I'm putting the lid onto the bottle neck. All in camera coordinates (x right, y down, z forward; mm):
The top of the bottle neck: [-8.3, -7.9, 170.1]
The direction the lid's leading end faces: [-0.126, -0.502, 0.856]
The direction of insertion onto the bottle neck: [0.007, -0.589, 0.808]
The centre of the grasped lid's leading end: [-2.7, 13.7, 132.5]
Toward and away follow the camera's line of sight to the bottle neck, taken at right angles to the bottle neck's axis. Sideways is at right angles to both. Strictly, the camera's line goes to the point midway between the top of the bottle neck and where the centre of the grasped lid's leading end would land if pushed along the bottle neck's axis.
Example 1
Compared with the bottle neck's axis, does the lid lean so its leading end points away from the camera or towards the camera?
away
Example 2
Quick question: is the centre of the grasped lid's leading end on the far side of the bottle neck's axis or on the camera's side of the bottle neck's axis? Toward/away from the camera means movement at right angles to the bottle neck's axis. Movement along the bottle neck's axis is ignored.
camera's side
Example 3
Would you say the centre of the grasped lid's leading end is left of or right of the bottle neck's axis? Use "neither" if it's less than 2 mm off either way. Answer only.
right
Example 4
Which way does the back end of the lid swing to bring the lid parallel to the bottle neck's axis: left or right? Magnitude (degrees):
7° left
